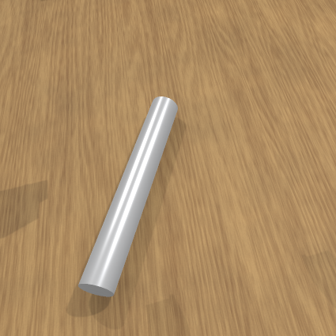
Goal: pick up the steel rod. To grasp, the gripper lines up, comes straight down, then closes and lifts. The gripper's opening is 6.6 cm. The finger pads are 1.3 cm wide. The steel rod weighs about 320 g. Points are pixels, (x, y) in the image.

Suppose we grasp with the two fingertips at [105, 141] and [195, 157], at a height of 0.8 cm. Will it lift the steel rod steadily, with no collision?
Yes.
